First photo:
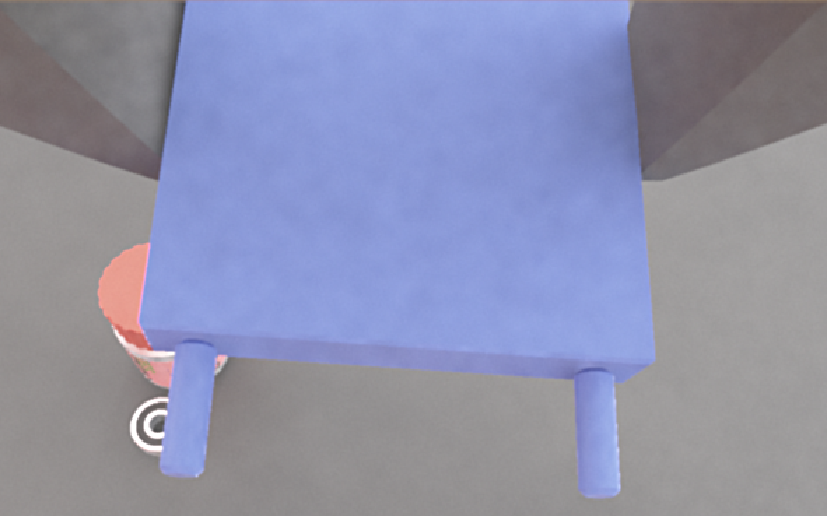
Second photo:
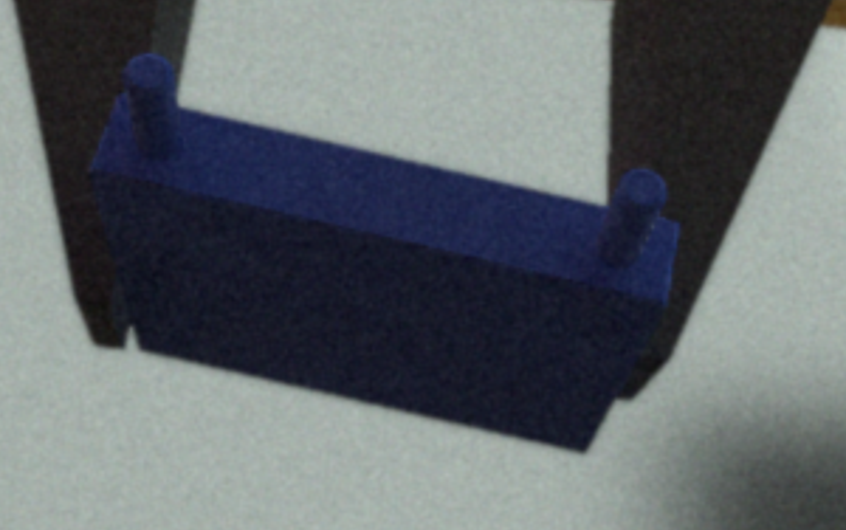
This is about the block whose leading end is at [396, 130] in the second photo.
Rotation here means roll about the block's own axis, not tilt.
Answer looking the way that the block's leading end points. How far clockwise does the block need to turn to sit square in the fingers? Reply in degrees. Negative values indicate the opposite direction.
+8
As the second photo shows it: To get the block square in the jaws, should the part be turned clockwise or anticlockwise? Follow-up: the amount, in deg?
anticlockwise, 8 degrees
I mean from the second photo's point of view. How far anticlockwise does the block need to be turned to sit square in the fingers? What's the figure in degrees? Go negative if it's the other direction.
+8
